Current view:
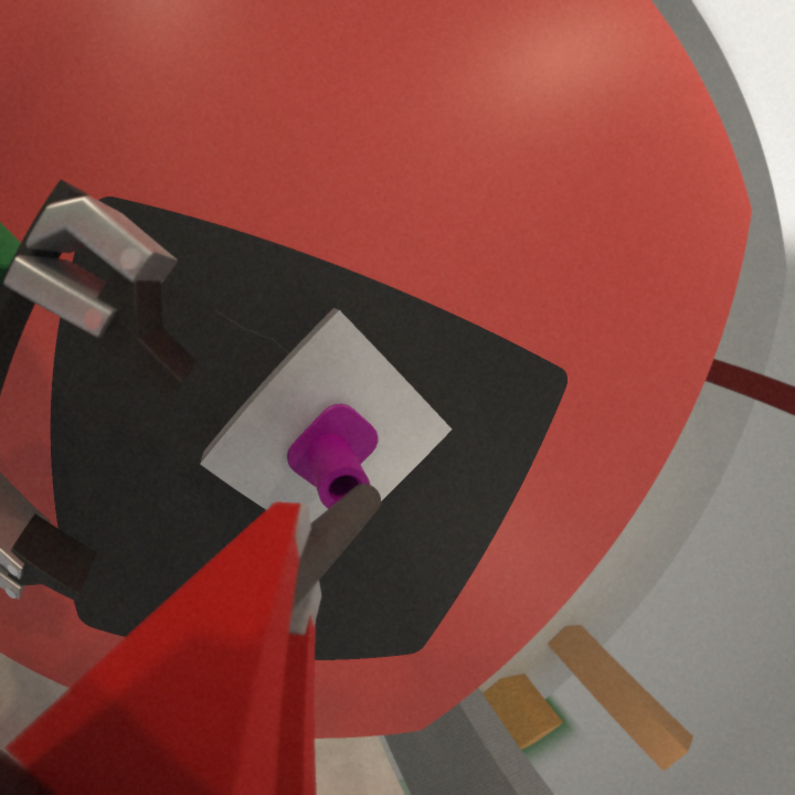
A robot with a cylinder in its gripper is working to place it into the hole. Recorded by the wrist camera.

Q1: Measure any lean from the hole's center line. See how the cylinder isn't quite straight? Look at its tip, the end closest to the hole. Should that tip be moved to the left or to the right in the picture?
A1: Left

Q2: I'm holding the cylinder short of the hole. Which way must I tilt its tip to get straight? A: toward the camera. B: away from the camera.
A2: A

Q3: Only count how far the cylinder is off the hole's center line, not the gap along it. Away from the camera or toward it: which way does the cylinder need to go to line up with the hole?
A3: toward

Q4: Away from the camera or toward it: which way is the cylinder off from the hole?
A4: away

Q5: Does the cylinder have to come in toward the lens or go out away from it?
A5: in

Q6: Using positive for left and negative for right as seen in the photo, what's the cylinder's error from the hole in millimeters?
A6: -5.8 mm
